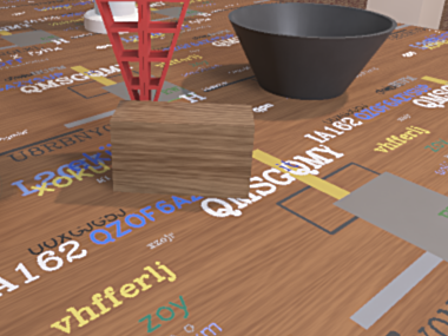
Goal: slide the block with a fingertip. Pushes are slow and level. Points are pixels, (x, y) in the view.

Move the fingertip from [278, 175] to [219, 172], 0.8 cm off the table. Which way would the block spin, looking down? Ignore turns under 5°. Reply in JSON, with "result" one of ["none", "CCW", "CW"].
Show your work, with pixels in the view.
In the view, it goes mostly left.
The center of mass is at [182, 148]. Projected to the push's height, it's at [182, 170].
The push's line passes through the center of mass.
Pushing left, through the center of mass, slides it with almost no turn.
Answer: {"result": "none"}
